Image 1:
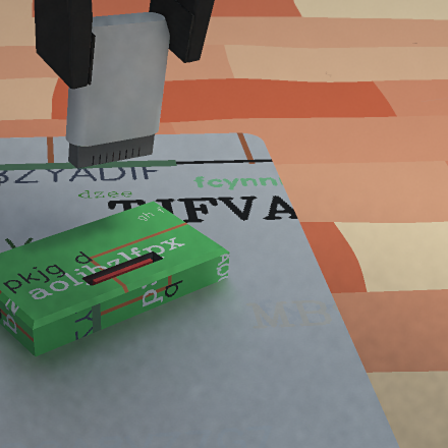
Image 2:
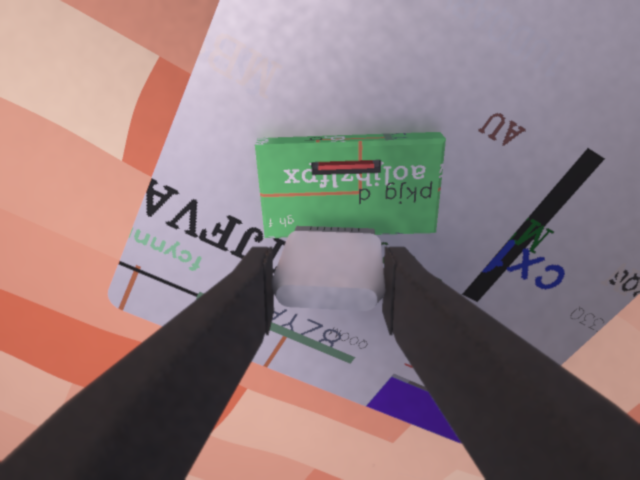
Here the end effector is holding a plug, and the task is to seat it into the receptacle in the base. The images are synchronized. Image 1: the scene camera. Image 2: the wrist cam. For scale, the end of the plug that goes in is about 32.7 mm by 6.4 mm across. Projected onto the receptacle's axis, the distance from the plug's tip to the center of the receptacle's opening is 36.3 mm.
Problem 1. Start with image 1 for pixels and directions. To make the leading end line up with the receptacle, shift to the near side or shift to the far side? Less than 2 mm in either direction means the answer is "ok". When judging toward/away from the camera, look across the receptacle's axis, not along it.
Near side
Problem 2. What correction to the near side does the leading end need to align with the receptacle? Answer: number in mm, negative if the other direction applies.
17.2
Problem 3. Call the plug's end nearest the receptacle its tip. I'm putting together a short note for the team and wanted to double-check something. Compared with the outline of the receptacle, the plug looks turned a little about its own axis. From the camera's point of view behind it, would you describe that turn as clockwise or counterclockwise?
Clockwise
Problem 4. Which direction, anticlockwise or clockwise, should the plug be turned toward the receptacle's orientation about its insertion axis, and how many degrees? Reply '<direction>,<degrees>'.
anticlockwise,2
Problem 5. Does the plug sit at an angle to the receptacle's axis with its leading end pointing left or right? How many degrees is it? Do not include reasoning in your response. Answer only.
Left, 6 degrees
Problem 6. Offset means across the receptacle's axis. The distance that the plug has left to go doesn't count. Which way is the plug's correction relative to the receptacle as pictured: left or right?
Right
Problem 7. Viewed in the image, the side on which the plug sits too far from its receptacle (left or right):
Left
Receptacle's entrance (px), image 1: [123, 268]
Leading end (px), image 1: [111, 157]
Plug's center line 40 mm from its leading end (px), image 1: [121, 48]
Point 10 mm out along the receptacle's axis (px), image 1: [122, 244]
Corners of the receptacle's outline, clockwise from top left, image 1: [81, 278], [153, 251], [163, 258], [91, 286]
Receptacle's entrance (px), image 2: [346, 167]
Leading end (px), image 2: [334, 233]
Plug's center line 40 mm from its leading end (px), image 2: [328, 282]
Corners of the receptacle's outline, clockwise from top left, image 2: [310, 161], [381, 159], [380, 173], [311, 175]
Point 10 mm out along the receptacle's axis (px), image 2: [347, 174]
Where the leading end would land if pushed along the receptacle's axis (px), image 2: [332, 199]
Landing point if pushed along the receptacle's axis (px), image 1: [113, 244]
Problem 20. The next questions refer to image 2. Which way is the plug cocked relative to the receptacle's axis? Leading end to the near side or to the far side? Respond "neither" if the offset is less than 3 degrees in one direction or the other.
Far side
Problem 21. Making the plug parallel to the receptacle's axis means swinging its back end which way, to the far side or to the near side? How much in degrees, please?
Far side, 4 degrees
